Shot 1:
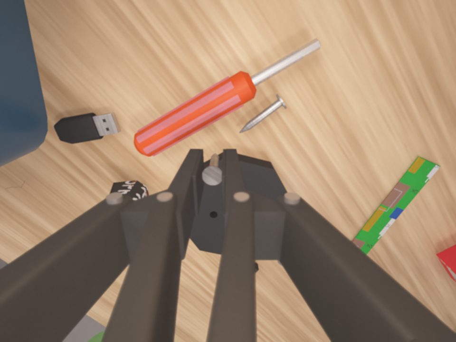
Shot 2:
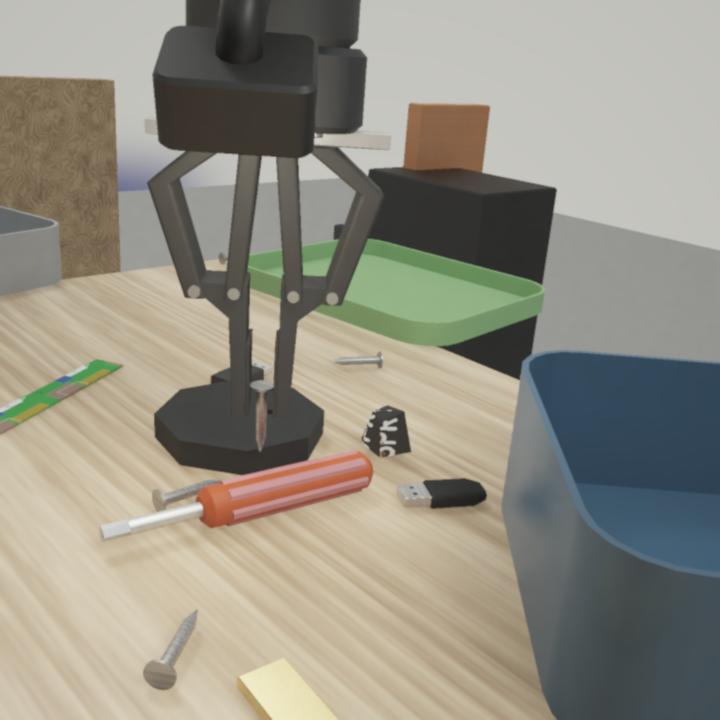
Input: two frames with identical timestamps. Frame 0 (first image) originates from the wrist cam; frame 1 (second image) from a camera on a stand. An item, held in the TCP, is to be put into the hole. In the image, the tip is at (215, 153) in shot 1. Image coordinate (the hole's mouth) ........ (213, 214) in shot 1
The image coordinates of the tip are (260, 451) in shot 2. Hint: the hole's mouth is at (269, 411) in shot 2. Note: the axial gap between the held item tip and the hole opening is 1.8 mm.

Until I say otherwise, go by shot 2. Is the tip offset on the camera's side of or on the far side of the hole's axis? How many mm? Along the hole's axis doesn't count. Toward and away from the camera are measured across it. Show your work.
Shot 2: tip at (260, 451), hole at (269, 411)
Shot 1: tip at (215, 153), hole at (213, 214)
Let g be the gap along the axis, d the offset away from shot 2's camera, and s the offset to the right in shot 2
s ≈ -3.7 mm
In shot 2 it looks -17.0 mm out along the axis: 0.91 g + 0.42 d = -17.0
In shot 1 it looks -35.6 mm out along the axis: 0.57 g + 0.82 d + 0.11 s = -35.6
Solving: g = 1.7 mm, d = -44.1 mm
Final answer: camera's side, 44.1 mm
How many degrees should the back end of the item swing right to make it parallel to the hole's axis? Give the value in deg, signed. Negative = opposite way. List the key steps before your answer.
Tip at (260, 451)
30 mm back along its center line: (262, 386)
If it were straight, that would be at (262, 386)
The difference has a component of 0.0 px right
At about 2.41 px/mm, that's 0.0 / 2.41 = 0.0 mm
Its back end leans asin(0.0 / 30) = 0° that way
Final answer: 0
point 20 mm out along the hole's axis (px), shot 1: (211, 233)
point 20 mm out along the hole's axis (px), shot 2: (271, 373)
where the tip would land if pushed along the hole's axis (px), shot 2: (260, 454)
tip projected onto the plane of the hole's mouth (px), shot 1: (215, 152)
